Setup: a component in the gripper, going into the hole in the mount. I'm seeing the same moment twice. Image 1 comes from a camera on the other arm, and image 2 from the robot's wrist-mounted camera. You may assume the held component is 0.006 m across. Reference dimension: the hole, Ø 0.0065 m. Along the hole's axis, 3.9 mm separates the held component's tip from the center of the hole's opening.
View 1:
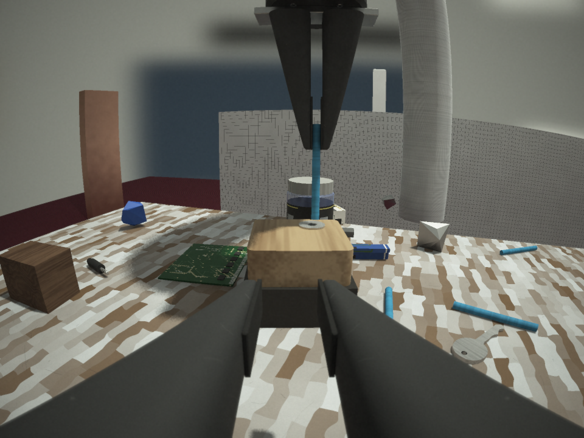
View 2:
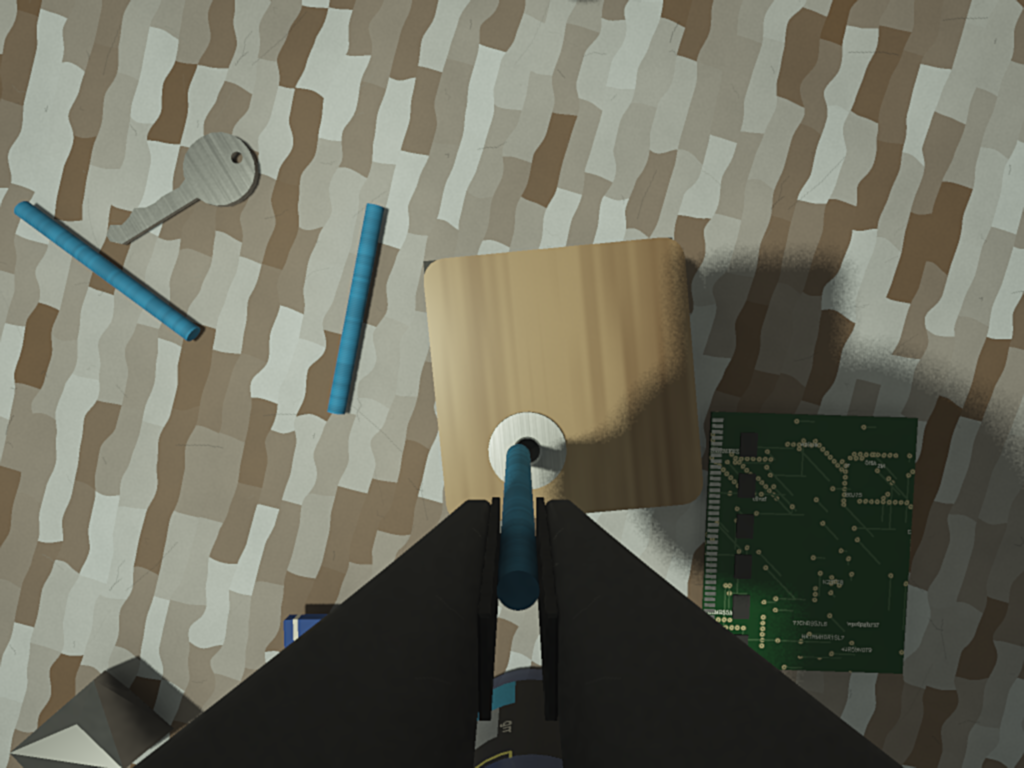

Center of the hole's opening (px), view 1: [311, 224]
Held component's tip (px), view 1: [315, 219]
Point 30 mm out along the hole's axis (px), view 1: [313, 185]
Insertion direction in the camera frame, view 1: [-0.01, 0.96, 0.27]
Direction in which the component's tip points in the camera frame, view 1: [-0.01, 0.98, 0.18]
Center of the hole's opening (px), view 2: [527, 451]
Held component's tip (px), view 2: [518, 455]
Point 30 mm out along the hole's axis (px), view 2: [528, 475]
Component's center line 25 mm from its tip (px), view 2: [518, 487]
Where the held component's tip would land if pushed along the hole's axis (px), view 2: [518, 453]
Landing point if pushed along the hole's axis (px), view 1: [314, 224]

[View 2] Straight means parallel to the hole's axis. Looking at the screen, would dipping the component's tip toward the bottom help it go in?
Yes

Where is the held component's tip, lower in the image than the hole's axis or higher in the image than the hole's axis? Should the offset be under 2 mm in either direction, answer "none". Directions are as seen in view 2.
none

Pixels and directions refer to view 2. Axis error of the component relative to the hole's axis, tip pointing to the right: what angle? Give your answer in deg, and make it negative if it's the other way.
-1

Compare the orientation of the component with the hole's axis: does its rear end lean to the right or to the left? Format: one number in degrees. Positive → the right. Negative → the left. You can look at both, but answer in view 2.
1

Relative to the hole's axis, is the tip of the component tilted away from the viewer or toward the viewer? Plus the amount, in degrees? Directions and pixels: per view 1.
5° toward

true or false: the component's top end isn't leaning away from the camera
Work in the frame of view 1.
false
